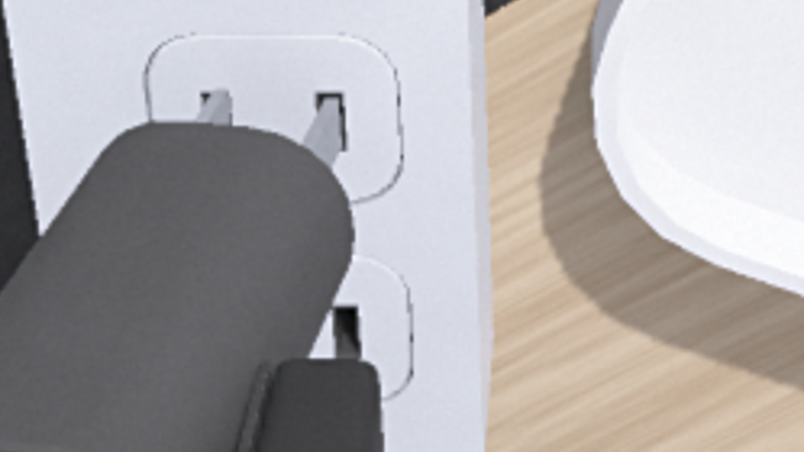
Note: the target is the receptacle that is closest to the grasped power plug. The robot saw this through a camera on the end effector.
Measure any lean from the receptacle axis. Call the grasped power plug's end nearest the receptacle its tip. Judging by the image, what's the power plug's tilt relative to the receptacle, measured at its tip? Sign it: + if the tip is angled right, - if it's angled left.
8°
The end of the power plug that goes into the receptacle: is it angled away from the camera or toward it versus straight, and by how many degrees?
Toward the camera, 3°
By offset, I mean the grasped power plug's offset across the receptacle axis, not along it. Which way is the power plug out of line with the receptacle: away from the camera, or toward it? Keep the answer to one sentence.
It is out of line toward the camera.
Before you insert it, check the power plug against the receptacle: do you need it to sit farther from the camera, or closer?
Farther
